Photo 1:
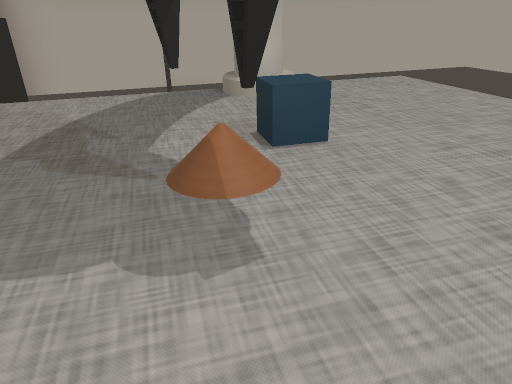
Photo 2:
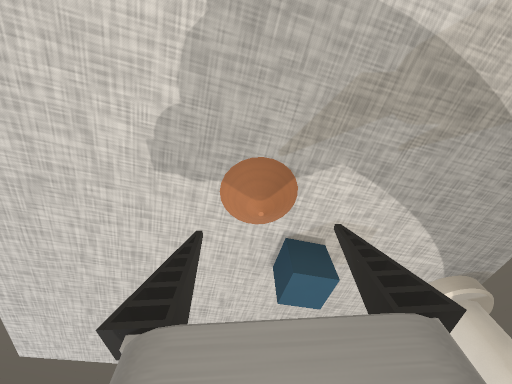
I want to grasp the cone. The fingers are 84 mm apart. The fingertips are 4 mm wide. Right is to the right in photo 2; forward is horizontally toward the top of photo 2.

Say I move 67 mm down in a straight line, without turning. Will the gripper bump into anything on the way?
Yes
